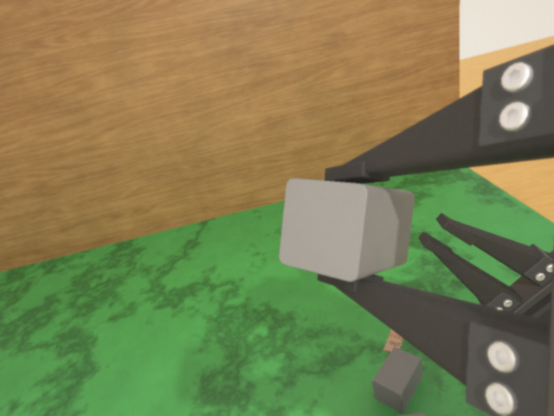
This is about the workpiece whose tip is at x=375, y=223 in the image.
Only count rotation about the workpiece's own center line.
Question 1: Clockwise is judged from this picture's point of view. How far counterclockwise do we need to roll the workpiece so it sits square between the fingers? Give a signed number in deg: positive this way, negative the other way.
4.8

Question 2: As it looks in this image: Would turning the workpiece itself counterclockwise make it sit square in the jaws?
Yes

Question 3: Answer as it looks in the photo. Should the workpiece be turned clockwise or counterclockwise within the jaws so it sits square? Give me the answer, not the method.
Counterclockwise
